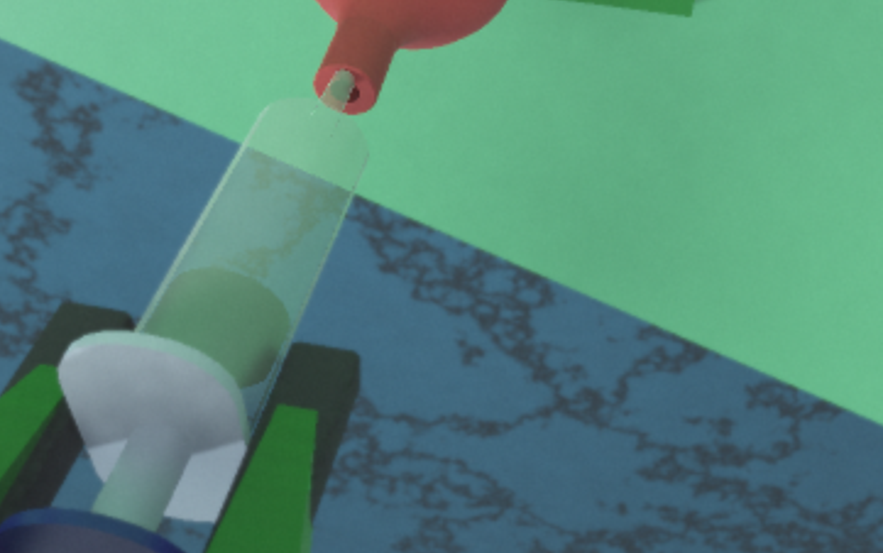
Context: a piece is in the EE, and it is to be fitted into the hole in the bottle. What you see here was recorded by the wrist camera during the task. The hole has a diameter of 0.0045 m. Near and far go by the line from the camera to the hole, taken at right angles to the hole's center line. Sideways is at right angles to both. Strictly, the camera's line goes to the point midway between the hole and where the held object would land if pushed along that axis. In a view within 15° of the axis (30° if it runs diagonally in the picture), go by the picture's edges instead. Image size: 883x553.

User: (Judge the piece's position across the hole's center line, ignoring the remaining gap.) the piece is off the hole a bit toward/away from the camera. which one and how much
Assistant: toward, 2.6 mm
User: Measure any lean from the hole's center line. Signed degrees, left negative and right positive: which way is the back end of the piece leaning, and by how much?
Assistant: -2.3°
